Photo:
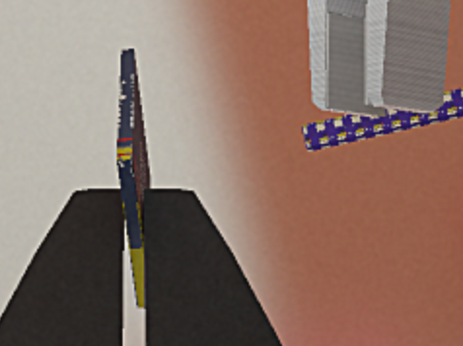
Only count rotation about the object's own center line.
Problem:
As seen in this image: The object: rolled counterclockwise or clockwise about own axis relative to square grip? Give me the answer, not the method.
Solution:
counterclockwise
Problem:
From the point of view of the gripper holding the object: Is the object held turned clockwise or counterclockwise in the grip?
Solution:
counterclockwise
